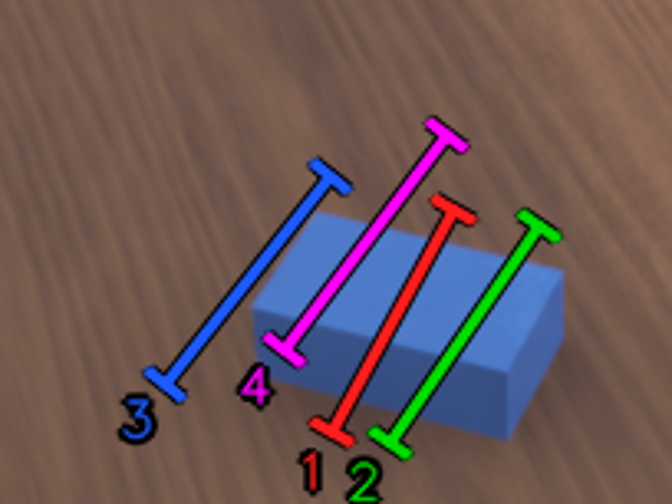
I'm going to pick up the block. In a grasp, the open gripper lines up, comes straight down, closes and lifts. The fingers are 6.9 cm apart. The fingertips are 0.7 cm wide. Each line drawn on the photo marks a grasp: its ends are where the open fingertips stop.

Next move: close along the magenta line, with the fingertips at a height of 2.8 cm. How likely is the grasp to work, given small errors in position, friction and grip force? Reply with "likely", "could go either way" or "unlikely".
unlikely
